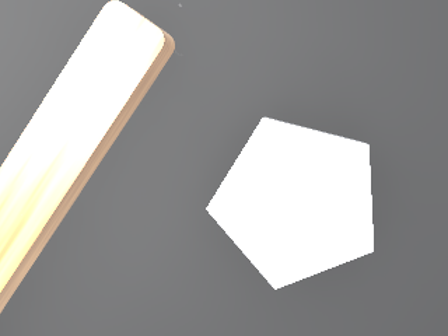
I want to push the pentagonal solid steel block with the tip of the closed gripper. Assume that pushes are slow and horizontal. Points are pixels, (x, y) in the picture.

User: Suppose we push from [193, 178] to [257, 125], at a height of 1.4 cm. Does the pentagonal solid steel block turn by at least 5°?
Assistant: Yes.
